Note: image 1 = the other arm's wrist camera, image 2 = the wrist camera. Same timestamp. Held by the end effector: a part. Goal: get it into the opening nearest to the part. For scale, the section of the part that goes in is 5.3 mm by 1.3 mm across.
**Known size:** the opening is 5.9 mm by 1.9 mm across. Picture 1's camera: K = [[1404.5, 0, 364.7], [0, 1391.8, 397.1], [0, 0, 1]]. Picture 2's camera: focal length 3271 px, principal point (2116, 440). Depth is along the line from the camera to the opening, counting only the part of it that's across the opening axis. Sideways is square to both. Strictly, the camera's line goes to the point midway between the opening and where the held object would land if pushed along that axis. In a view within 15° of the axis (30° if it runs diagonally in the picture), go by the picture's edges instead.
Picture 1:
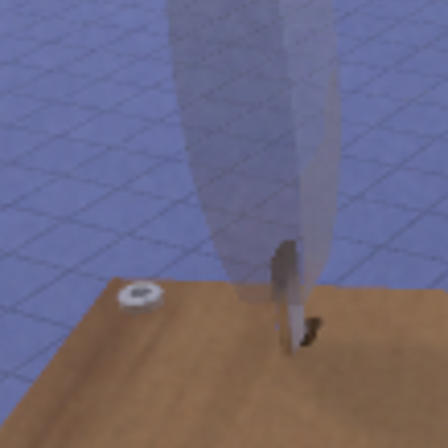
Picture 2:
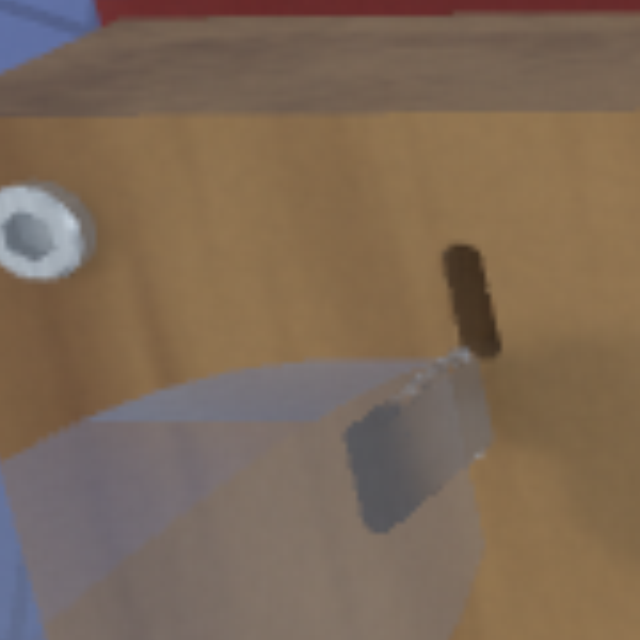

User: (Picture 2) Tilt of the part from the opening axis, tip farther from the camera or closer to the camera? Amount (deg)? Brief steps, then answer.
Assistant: If it were straight, the part would be seen about 34° from end-on
It's seen about 34° from end-on
Its tail end leans 34 - 34 = 0°
Answer: 0°

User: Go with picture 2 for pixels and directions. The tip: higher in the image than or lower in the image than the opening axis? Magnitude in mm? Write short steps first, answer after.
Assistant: Tip at (473, 398), opening at (470, 303)
Gap along the axis ≈ 1.2 mm
Pushed straight in, it lands at (484, 389)
Its miss has a component of 77.4 px down in the image
Scale that way ≈ 21.59 px/mm
Offset = 77.4 / 21.59 = 3.6 mm
Answer: 3.6 mm lower

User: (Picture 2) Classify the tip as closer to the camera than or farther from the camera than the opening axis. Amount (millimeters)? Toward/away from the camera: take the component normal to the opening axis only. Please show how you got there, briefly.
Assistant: Picture 2: tip at (473, 398), opening at (470, 303)
Picture 1: tip at (294, 343), opening at (308, 331)
Let g be the gap along the axis, d the offset away from picture 2's camera, and s the offset downward in picture 2
s ≈ 3.6 mm
In picture 2 it looks 2.9 mm out along the axis: 0.54 g + 0.84 d - 0.02 s = 2.9
In picture 1 it looks -1.1 mm out along the axis: 0.86 g - 0.15 d - 0.48 s = -1.1
Solving: g = 1.2 mm, d = 2.8 mm
Answer: 2.8 mm farther
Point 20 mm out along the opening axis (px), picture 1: (287, 151)
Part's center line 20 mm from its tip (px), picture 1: (271, 159)
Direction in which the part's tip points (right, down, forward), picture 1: [0.08, 0.83, 0.55]
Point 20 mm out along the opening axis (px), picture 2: (254, 460)
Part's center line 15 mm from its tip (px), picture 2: (316, 520)
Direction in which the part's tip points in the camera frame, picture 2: [0.00, -0.38, 0.93]
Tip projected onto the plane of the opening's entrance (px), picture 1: (295, 353)
